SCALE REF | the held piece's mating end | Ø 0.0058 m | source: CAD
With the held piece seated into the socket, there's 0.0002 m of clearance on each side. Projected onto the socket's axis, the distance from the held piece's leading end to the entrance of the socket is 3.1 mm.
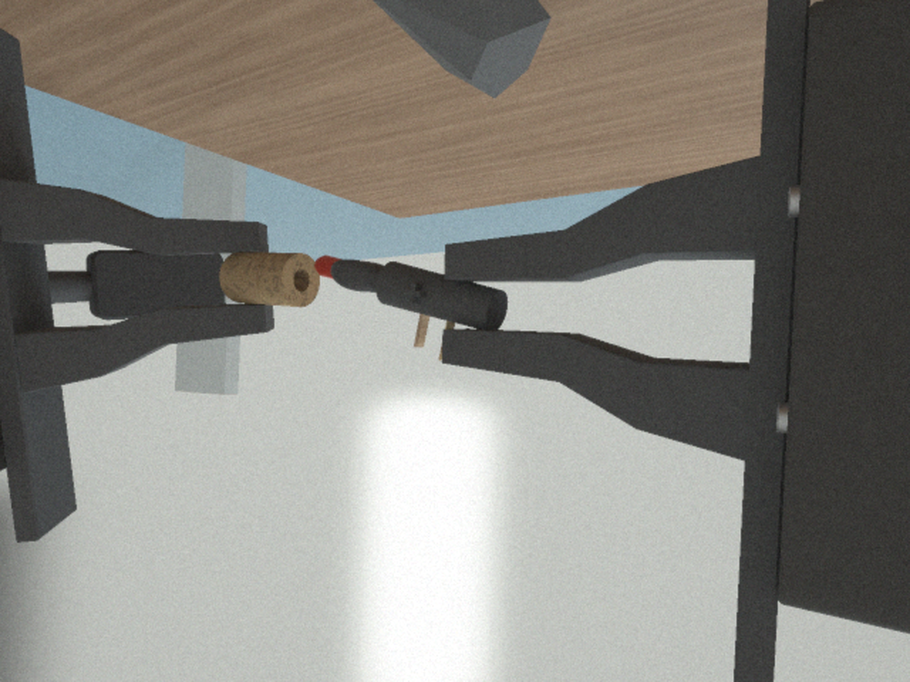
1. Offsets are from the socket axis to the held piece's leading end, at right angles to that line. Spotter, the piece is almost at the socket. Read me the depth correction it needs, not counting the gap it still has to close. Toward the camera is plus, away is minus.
+3.5 mm
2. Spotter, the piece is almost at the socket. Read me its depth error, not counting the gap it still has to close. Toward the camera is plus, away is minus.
-3.5 mm
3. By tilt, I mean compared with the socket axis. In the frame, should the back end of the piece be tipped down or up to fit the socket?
up
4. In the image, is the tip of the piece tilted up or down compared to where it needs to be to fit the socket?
up
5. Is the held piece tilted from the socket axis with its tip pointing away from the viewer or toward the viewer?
Away
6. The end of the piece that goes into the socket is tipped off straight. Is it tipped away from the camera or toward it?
away
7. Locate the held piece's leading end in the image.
(319, 264)
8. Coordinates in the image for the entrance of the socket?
(301, 280)
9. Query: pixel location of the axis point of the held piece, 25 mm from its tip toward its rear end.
(392, 283)
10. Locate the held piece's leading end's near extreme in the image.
(314, 264)
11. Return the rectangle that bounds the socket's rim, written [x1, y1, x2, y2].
[293, 268, 309, 291]
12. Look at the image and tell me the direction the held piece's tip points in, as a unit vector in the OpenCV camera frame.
[-0.83, -0.25, 0.49]
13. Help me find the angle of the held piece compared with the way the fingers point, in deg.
12°
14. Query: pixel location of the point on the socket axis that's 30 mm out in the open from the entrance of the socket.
(395, 284)
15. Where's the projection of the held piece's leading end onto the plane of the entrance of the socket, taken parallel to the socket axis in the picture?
(311, 264)
